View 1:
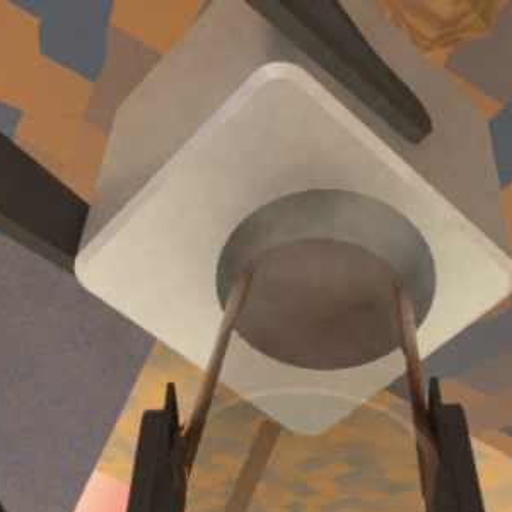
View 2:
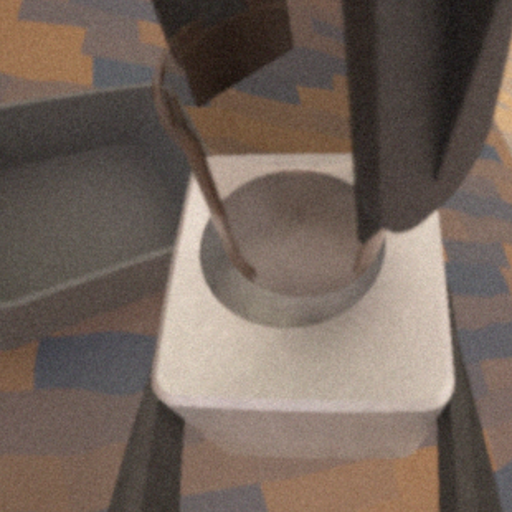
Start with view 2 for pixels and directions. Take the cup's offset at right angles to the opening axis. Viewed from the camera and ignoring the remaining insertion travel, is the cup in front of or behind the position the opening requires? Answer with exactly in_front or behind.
behind

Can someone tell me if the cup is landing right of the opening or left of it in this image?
It's landing right of it.

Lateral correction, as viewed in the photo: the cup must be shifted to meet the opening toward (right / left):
Left

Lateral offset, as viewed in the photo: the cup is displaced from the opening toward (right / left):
Right

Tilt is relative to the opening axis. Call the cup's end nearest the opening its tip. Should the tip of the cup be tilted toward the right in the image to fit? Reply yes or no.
yes

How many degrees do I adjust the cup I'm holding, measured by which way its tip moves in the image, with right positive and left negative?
4°
